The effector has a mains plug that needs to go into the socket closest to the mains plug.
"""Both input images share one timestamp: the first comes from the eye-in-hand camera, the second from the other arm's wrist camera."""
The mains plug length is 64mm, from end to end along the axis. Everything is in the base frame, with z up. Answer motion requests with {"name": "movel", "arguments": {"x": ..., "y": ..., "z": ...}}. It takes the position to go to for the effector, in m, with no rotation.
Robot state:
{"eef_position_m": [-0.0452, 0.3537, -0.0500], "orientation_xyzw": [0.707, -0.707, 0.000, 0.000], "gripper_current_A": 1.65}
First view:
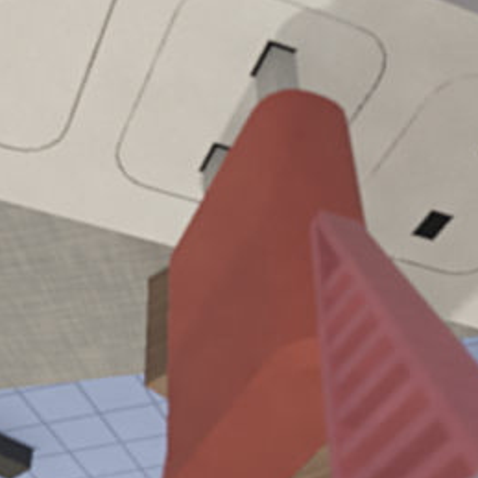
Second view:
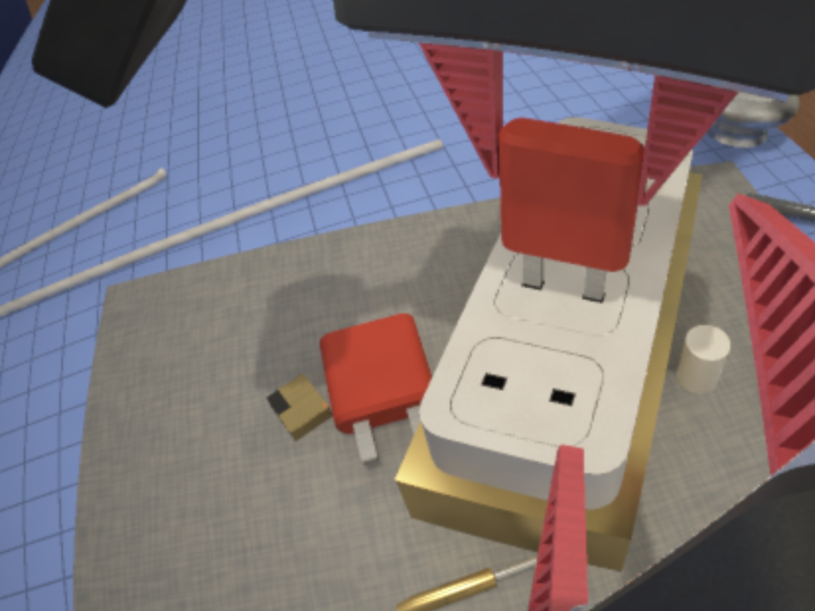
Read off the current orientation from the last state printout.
[0.707, -0.707, 0.000, 0.000]

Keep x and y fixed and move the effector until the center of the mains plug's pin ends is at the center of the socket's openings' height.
{"name": "movel", "arguments": {"x": -0.0452, "y": 0.3537, "z": -0.0502}}
